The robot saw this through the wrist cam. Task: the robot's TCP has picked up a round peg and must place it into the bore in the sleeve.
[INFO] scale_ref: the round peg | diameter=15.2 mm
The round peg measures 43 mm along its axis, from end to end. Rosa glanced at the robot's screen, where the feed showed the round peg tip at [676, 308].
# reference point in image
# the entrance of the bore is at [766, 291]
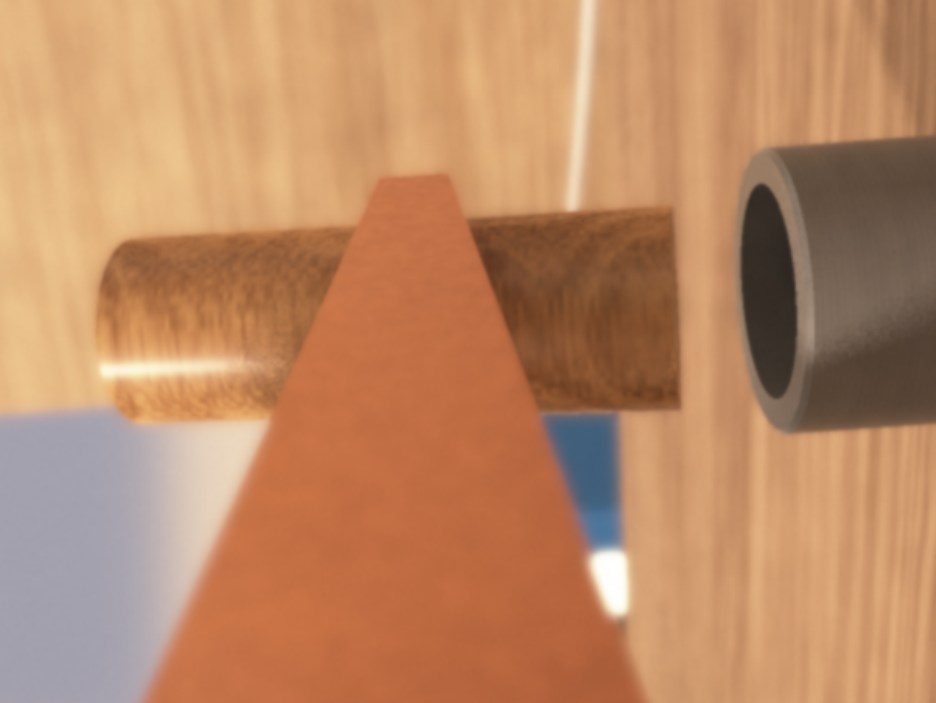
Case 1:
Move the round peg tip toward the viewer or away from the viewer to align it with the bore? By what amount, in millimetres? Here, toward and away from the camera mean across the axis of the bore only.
0.9 mm away

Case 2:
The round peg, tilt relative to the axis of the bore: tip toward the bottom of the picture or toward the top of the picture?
down

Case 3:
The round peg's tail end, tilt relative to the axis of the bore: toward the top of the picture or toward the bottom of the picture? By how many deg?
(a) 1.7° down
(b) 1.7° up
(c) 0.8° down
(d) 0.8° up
b

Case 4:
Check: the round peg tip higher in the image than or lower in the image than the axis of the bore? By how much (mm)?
0.7 mm lower

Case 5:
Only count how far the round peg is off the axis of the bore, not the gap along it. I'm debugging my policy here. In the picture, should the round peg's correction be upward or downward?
Upward

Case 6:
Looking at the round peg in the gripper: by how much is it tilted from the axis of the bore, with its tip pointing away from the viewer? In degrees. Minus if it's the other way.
-11.6

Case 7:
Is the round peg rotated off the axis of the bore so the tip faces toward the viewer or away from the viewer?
toward

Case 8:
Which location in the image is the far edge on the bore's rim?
[741, 293]

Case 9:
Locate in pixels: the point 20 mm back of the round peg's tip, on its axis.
[411, 319]

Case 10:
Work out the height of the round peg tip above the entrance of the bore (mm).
6.9

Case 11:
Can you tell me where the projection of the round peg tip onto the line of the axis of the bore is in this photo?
[673, 298]

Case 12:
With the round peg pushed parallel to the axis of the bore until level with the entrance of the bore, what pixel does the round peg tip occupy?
[770, 301]
